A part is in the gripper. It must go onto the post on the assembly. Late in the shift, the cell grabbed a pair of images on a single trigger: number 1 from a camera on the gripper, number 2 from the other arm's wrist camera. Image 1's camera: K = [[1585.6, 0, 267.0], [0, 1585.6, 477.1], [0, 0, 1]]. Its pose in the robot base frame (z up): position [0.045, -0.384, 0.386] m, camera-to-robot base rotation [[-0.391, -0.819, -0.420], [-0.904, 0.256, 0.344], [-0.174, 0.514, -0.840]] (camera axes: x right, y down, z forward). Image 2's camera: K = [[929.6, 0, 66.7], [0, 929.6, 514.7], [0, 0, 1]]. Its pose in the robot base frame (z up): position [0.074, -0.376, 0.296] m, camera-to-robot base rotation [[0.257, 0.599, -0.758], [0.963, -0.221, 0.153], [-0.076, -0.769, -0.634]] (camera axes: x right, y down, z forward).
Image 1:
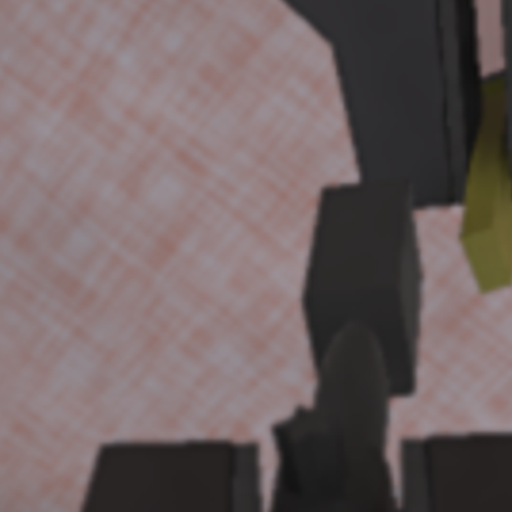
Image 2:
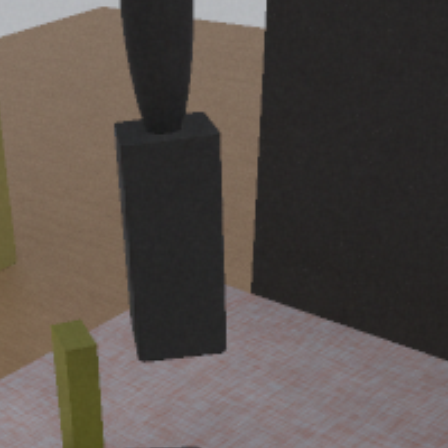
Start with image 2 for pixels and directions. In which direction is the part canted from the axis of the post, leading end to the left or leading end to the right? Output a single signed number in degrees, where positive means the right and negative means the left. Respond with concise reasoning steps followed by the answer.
Leading end at [176, 336]
20 mm back along its center line: [163, 111]
If it were straight, that would be at [174, 115]
The difference has a component of 9.9 px to the left
At about 12.19 px/mm, that's 9.9 / 12.19 = 0.8 mm
Its tail end leans asin(0.8 / 20) = 2° that way, so its leading end points to the right
=> +2

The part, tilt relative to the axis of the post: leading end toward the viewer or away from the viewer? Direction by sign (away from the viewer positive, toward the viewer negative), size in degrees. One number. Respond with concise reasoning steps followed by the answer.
If it were straight, the part would be seen about 63° from end-on
It's seen about 68° from end-on
Its tail end leans 68 - 63 = 5° away from the viewer, so its leading end points toward the viewer
=> -5

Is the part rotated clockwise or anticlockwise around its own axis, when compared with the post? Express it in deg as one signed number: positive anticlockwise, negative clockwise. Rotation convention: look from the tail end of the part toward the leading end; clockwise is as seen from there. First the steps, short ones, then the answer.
Across its leading end, its midline runs from [134, 341] to [219, 332]
Matched to the post, that would run from [136, 345] to [216, 328]
So it's rolled about 14° clockwise
=> -14

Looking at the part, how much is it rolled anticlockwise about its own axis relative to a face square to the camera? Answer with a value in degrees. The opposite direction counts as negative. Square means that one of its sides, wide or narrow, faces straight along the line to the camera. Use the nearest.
+5

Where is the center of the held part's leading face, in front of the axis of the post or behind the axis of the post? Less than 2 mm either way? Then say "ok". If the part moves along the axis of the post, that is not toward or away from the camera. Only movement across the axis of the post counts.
in front

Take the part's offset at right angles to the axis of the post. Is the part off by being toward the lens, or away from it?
Toward the lens, 3.8 mm.
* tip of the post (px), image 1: [486, 261]
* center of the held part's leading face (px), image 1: [372, 233]
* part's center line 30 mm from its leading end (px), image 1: [349, 428]
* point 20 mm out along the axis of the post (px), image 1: [474, 366]
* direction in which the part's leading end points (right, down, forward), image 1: [0.11, -0.61, 0.78]
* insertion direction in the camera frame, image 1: [0.16, -0.54, 0.83]
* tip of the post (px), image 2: [73, 334]
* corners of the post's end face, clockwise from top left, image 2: [50, 325], [80, 319], [97, 344], [65, 351]
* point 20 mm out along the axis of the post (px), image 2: [55, 125]
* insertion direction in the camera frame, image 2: [0.08, 0.79, 0.61]
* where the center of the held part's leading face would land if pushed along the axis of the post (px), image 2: [176, 346]
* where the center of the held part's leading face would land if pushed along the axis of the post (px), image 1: [374, 228]

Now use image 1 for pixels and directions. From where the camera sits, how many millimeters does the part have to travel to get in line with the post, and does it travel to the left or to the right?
10.6 mm, to the right

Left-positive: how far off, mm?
10.6 mm
